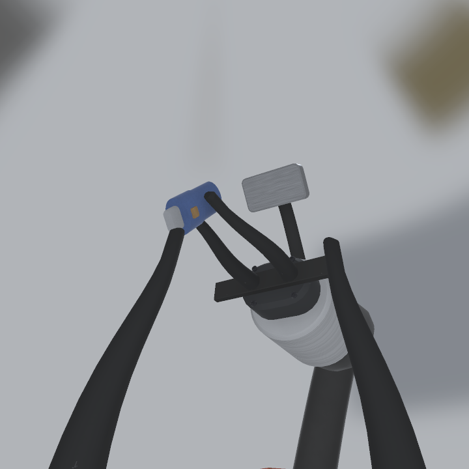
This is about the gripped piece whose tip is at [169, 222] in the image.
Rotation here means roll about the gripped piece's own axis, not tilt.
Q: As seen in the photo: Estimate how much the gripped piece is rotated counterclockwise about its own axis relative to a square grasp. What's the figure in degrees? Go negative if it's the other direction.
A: -10
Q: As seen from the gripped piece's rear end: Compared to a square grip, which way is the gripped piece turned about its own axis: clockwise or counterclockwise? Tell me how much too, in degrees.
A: 10° counterclockwise
